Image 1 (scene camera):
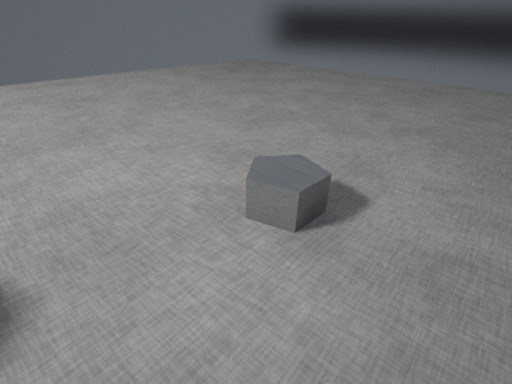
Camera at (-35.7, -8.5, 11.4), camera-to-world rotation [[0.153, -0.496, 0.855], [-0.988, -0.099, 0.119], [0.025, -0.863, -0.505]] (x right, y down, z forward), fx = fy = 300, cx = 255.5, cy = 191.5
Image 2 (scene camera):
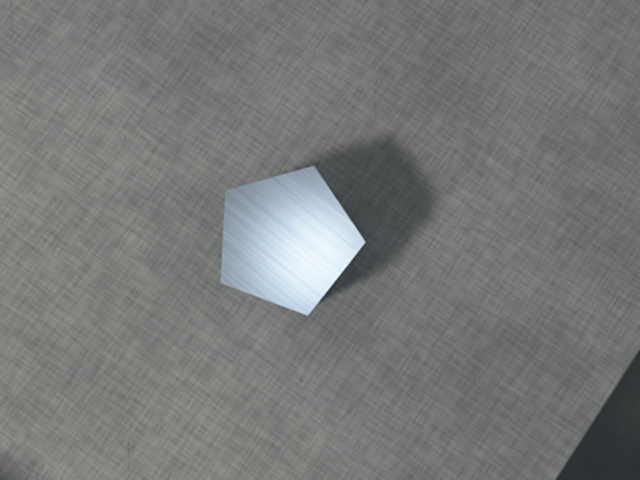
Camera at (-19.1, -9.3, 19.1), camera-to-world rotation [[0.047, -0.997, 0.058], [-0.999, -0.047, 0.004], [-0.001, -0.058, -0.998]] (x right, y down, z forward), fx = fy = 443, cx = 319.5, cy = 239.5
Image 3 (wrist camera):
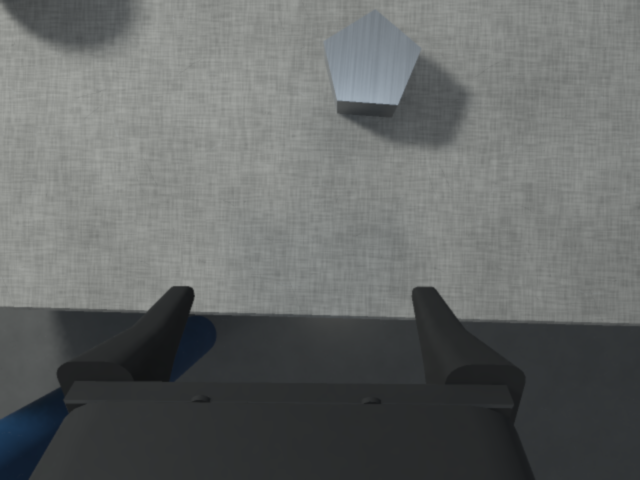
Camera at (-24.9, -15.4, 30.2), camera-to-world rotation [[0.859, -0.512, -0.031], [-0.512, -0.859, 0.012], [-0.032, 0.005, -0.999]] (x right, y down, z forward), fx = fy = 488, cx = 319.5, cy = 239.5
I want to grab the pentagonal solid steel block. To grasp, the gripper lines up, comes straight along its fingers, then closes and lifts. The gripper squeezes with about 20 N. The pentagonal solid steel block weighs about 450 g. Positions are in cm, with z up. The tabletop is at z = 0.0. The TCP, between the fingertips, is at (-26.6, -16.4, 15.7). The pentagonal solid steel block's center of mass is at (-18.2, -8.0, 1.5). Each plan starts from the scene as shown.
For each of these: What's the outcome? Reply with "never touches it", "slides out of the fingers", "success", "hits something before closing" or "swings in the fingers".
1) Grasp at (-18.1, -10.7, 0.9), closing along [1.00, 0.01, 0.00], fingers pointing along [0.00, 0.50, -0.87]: slides out of the fingers
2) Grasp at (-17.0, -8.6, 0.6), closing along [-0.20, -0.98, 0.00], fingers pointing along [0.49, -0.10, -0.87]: success
